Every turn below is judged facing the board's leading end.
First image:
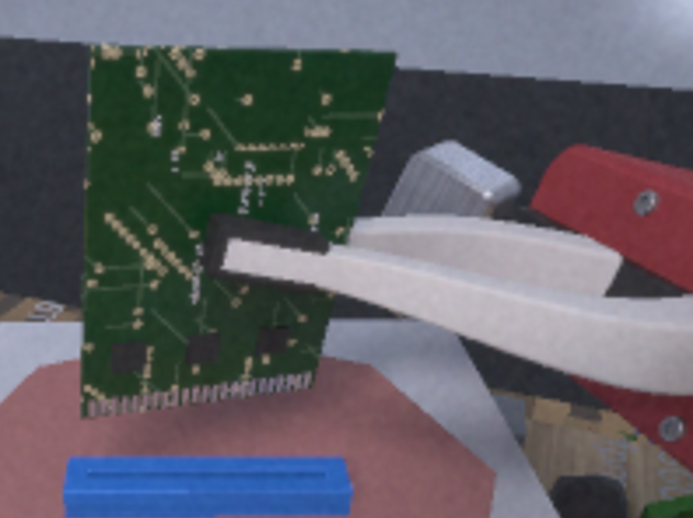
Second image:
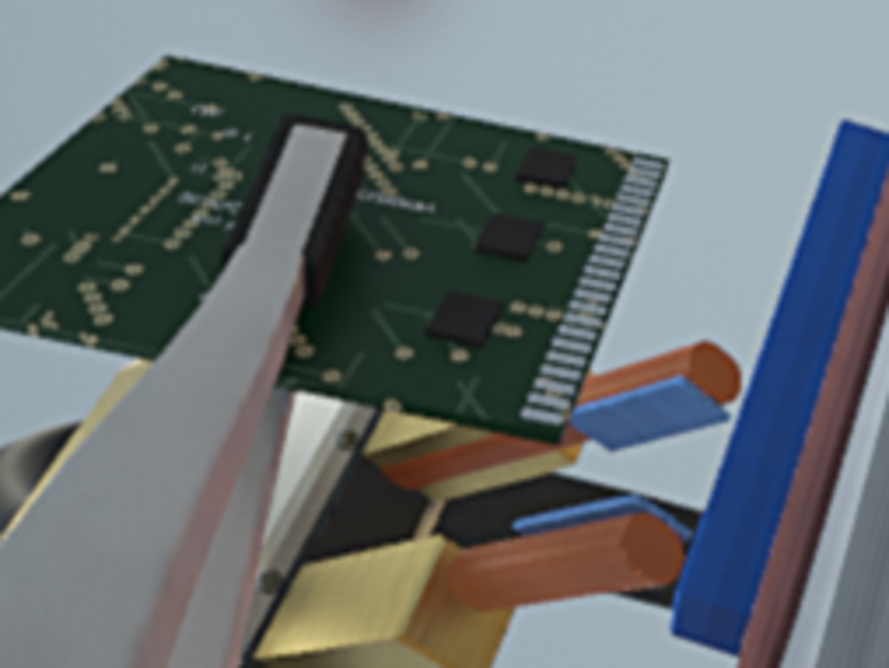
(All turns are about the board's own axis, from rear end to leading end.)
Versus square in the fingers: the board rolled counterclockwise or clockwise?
clockwise
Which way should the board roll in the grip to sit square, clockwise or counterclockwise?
counterclockwise
